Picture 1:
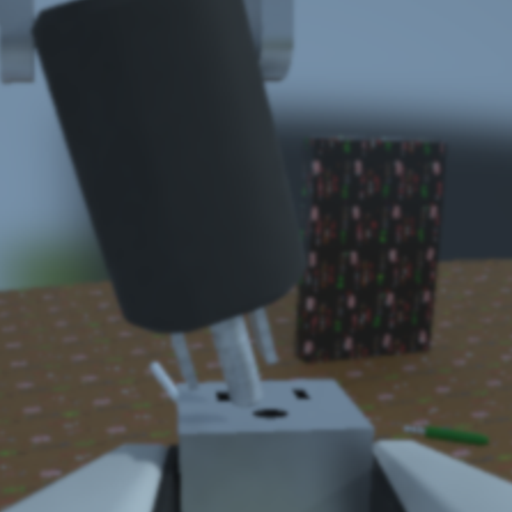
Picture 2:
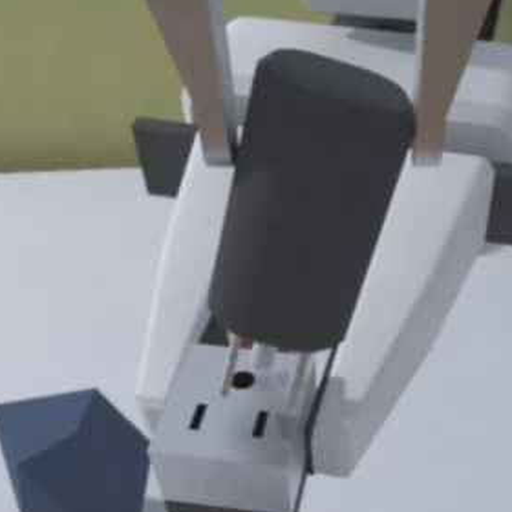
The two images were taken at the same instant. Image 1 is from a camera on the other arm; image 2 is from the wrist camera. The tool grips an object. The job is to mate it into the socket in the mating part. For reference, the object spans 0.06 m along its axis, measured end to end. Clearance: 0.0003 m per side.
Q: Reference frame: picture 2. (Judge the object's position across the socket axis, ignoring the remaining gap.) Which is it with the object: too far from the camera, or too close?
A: Too far from the camera, 1.0 mm.
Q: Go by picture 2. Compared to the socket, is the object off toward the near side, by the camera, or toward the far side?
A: Toward the far side, 1.0 mm.
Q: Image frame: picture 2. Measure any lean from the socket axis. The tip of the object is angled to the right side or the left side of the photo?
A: It is angled to the left side.
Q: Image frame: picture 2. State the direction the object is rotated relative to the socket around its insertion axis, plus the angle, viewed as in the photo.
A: counterclockwise, 9°
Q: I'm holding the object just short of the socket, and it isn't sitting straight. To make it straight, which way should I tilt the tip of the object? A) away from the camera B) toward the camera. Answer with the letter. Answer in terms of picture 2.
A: A
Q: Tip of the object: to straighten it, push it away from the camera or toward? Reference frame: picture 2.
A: Away
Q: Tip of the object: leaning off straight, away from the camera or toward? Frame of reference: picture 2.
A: Toward
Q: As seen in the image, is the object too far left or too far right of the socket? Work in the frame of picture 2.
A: Too far right
